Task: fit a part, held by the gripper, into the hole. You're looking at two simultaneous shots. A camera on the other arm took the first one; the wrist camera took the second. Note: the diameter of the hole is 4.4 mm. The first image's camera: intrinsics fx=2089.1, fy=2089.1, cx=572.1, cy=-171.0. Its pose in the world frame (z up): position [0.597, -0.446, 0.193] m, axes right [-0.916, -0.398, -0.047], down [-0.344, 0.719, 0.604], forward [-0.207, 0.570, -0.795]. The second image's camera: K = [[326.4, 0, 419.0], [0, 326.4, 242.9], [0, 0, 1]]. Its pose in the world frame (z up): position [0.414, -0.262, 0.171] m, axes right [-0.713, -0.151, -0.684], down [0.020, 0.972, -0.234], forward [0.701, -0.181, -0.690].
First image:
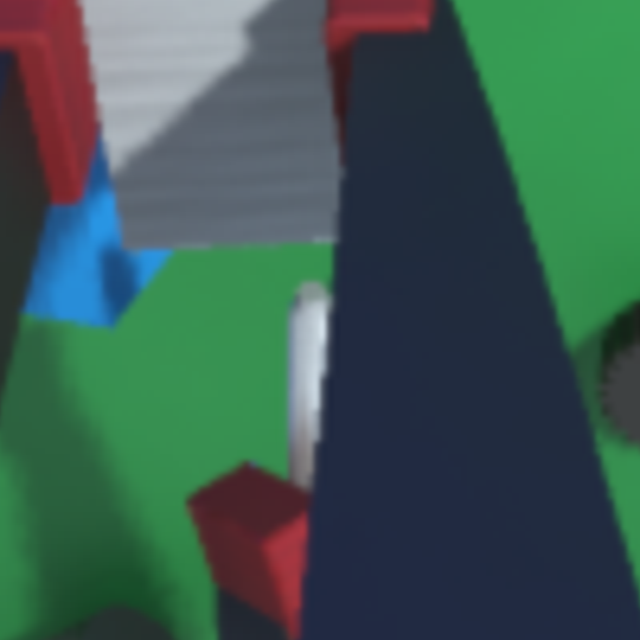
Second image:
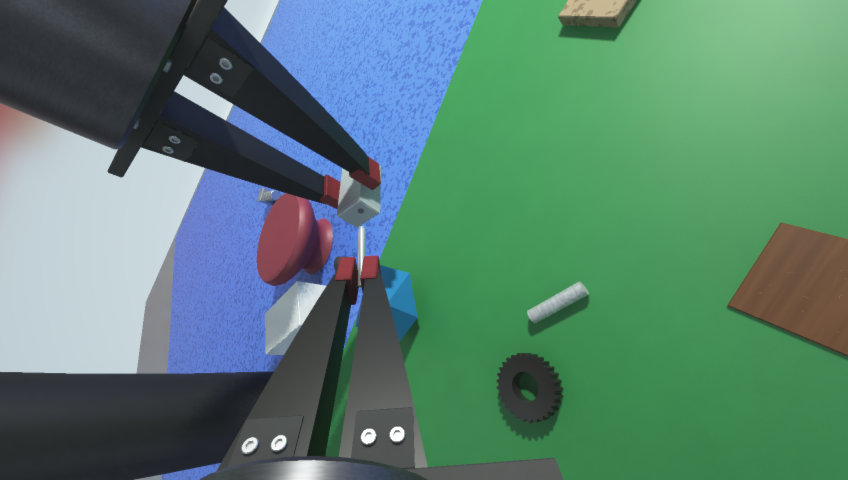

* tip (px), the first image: (312,292)
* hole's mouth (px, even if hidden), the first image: (299,204)
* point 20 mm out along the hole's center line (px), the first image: (321,381)
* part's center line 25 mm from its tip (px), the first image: (307,465)
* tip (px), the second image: (362,226)
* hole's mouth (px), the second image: (361,211)
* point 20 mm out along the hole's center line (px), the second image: (359,238)
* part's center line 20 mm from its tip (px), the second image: (361,260)
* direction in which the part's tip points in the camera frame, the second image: [-0.07, -0.91, 0.41]
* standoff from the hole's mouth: 10.9 mm
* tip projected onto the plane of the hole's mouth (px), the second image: (362,212)
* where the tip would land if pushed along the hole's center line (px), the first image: (300,193)
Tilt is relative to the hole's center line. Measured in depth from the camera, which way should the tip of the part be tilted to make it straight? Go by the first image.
Away from the camera
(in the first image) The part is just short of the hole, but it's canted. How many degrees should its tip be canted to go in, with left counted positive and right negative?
+6°
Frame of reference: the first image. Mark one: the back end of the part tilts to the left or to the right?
left
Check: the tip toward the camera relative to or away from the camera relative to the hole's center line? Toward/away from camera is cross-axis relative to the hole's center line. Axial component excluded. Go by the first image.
away
